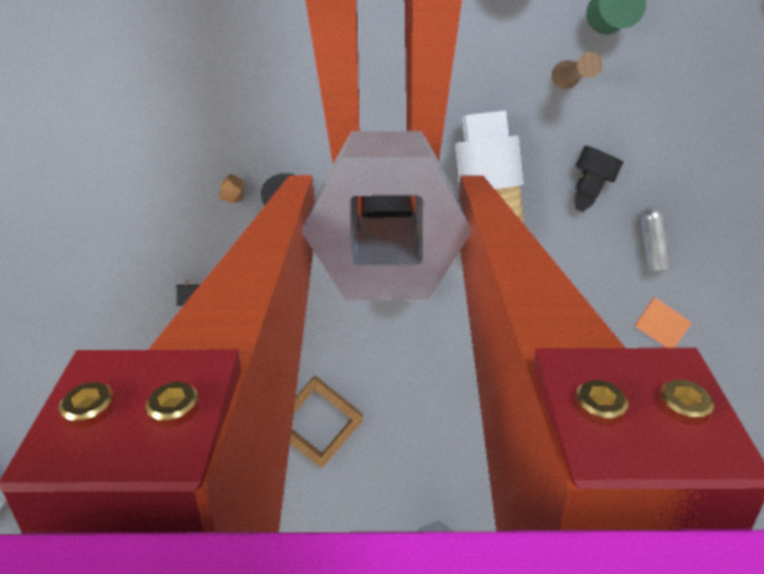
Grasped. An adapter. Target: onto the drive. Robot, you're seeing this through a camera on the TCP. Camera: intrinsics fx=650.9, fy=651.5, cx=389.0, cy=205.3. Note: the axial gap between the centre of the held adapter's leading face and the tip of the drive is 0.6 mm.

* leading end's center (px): [386, 190]
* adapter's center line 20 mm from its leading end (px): [386, 213]
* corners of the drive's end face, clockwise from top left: [365, 218], [410, 217], [411, 259], [366, 260]
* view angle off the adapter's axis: 13°
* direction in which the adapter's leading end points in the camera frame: [0.00, -0.25, 0.97]
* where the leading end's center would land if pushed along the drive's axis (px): [386, 189]
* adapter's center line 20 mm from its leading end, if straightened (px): [390, 215]
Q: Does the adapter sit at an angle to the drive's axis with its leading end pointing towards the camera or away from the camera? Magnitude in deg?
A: 1° away
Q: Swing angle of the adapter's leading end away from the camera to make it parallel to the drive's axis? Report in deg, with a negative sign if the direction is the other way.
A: -1
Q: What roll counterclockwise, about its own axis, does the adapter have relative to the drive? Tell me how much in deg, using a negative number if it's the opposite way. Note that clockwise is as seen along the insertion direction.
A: -1
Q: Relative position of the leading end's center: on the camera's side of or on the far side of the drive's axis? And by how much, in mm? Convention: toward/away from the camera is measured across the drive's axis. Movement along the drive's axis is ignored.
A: 11.9 mm to the camera's side
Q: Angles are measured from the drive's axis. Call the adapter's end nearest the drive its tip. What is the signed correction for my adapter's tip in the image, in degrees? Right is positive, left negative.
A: -2°
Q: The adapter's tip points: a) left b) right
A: b
